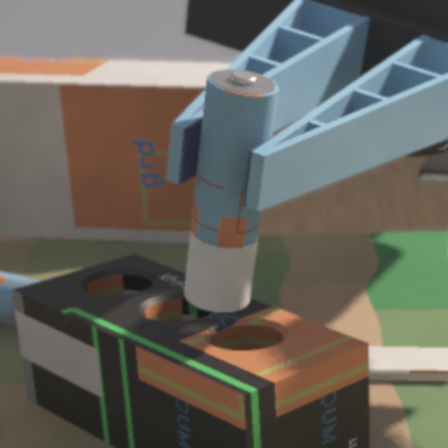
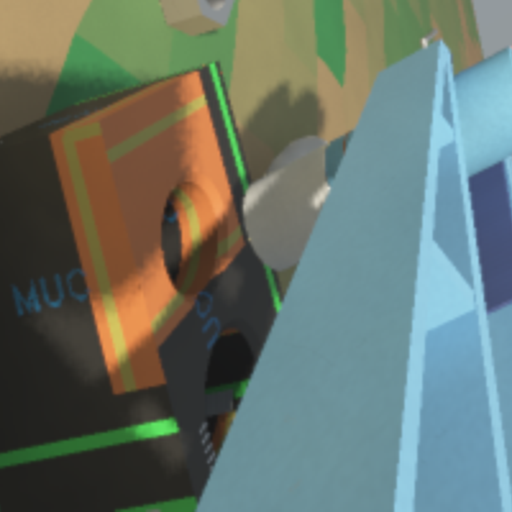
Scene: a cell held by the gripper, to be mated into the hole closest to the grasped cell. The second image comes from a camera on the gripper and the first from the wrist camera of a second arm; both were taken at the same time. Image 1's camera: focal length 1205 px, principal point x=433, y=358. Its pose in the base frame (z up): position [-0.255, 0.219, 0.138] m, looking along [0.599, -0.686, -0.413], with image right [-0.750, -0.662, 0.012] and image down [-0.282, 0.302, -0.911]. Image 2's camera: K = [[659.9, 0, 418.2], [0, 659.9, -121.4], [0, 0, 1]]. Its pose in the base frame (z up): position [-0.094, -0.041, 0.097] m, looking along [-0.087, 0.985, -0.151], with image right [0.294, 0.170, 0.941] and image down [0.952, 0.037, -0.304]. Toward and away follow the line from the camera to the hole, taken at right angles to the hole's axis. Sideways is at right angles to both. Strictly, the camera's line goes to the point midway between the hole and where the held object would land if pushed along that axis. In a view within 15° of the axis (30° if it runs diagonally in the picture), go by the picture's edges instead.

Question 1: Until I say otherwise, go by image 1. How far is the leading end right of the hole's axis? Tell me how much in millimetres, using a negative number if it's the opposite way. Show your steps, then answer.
Leading end at x=217, y=297, hole at x=246, y=334
Gap along the axis ≈ 9.6 mm
Pushed straight in, it lands at x=219, y=337
Its miss has a component of 27.1 px left
Scale that way ≈ 4.5 px/mm
Offset = 27.1 / 4.5 = 6.0 mm
Answer: -6.0

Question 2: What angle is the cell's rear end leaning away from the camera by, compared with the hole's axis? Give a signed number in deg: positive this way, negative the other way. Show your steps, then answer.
If it were straight, the cell would be seen about 69° from end-on
It's seen about 60° from end-on
Its rear end leans 69 - 60 = 9° toward the camera, so its leading end points away from the camera
Answer: -9

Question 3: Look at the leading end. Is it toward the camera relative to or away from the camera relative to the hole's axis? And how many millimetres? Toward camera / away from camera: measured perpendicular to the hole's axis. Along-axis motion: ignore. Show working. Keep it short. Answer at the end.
Image 1: leading end at x=217, y=297, hole at x=246, y=334
Image 2: leading end at x=269, y=224, hole at x=197, y=234
Let g be the gap along the axis, d the offset away from image 1's camera, and s the offset to the right in image 1
s ≈ -6.0 mm
In image 1 it looks 8.5 mm out along the axis: 0.92 g + 0.39 d = 8.5
In image 2 it looks 1.2 mm across the axis (down is positive): 0.94 d - 0.34 s = 1.2
Solving: g = 9.6 mm, d = -0.9 mm
Answer: Toward, 0.9 mm

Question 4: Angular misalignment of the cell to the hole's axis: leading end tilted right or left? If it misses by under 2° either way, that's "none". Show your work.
Leading end at x=217, y=297
50 mm back along its center line: x=243, y=81
If it were straight, that would be at x=201, y=68
The difference has a component of 40.2 px right
At about 5.02 px/mm, that's 40.2 / 5.02 = 8.0 mm
Its rear end leans asin(8.0 / 50) = 9° that way, so its leading end points left
Answer: Left
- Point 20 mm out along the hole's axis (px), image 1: x=241, y=250
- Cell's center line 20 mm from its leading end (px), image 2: x=370, y=172
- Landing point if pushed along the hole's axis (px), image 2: x=217, y=237
